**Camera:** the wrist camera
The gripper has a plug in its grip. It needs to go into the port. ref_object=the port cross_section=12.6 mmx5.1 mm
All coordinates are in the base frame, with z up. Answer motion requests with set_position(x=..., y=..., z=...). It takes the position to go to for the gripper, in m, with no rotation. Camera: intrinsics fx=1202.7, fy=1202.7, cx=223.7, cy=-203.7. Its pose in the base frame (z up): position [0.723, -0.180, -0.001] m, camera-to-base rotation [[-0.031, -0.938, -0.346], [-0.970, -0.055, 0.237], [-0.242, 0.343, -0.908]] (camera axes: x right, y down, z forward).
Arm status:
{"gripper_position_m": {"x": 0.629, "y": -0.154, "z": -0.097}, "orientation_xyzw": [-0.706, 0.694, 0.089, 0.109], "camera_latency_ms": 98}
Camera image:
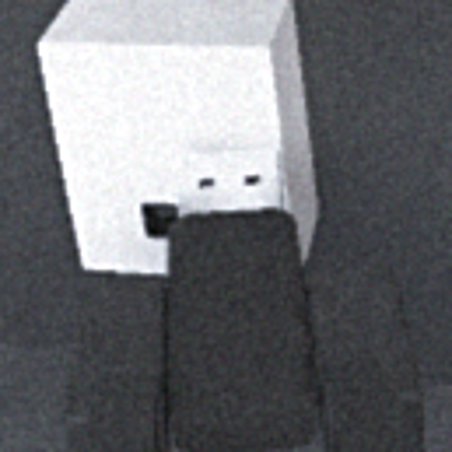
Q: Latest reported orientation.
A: [-0.706, 0.694, 0.089, 0.109]
